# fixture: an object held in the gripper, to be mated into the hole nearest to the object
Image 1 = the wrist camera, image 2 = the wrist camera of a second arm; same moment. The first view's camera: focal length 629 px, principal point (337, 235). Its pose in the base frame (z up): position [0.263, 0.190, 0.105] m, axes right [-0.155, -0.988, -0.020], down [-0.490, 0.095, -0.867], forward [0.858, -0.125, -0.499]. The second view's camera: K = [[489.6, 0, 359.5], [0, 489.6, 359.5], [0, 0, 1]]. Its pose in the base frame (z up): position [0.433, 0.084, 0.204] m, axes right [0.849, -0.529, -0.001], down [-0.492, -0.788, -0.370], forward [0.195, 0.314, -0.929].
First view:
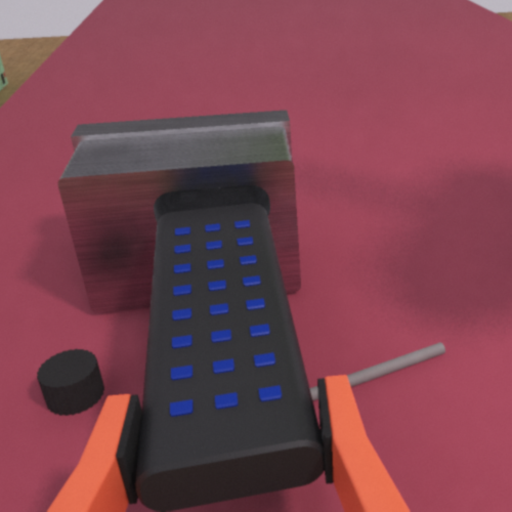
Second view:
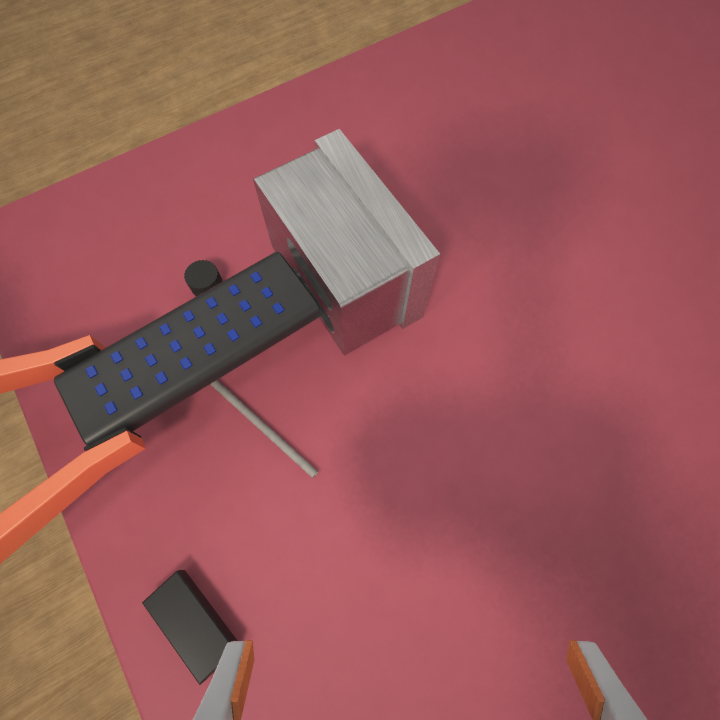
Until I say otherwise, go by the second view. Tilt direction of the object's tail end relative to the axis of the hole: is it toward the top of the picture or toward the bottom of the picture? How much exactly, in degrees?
Down, 2.5°
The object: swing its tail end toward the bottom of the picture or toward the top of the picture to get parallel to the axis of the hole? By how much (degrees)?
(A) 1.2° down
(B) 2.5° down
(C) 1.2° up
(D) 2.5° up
D
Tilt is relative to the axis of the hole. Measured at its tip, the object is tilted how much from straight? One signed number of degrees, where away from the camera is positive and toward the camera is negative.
+1.6°
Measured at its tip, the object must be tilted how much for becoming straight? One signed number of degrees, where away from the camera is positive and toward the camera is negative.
-1.6°
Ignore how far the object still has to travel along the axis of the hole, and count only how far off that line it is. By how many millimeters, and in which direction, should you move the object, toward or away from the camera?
3.0 mm toward the camera
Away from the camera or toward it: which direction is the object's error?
Away from the camera.
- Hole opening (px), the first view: (212, 208)
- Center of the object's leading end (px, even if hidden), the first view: (213, 223)
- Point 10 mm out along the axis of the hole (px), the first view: (212, 221)
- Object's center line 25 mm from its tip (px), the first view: (216, 258)
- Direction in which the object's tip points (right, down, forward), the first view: [-0.21, -0.48, 0.85]
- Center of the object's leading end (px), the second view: (299, 282)
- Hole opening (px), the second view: (308, 274)
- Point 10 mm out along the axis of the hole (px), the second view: (290, 283)
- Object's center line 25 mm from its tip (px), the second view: (255, 308)
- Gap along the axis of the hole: 5.6 mm
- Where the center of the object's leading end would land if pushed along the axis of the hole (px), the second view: (309, 277)
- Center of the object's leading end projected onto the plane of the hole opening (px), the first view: (213, 216)
